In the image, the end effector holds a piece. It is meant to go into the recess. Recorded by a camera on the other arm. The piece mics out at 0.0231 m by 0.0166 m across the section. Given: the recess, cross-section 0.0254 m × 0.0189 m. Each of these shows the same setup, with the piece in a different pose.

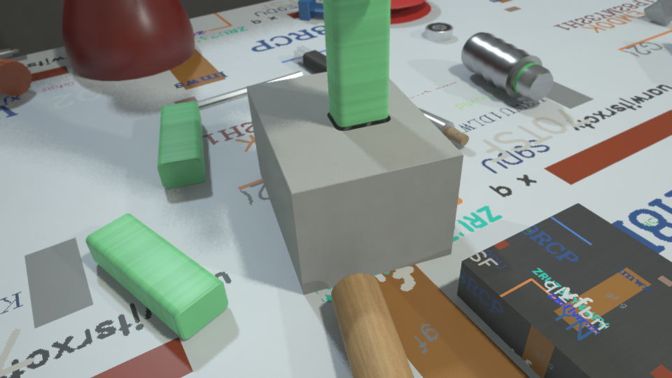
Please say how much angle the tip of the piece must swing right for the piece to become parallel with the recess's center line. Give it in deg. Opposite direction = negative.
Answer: 0

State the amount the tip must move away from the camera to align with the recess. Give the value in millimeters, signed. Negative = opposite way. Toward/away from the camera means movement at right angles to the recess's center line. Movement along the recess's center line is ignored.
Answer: 0.1

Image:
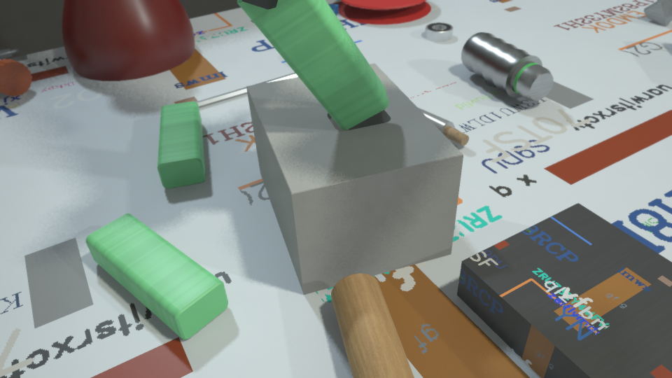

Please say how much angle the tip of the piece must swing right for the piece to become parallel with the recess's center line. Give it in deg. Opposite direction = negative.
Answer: -29

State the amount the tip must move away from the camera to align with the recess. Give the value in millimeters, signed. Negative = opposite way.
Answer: 4.6

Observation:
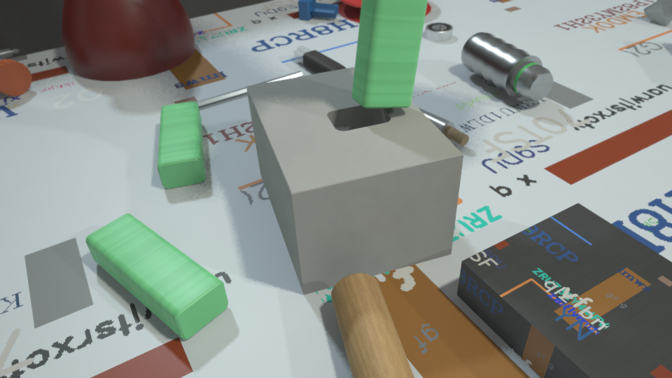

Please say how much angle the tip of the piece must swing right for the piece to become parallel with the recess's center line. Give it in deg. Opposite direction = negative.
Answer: 7

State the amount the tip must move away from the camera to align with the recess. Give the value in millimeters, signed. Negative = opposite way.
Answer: -2.8

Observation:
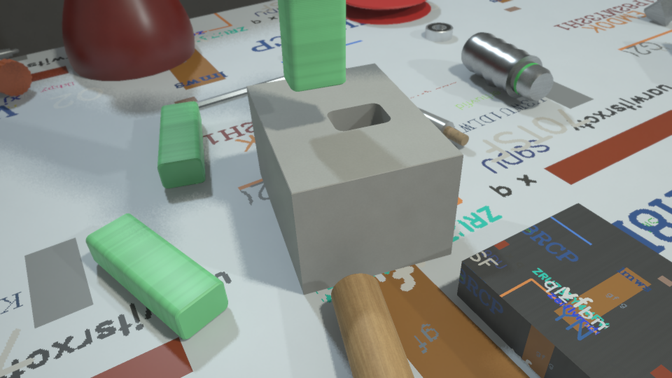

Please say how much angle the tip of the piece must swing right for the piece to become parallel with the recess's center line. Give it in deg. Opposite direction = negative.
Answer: 2

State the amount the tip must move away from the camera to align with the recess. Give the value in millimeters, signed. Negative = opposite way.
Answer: 3.5

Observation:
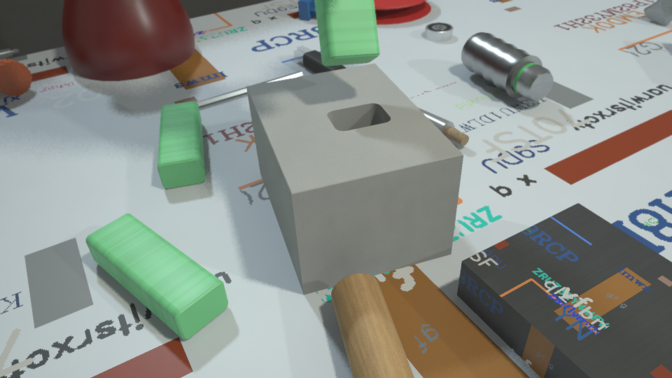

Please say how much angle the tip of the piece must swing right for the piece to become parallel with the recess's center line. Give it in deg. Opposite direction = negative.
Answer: -5

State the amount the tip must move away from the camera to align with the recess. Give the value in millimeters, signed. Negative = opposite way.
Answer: -13.6
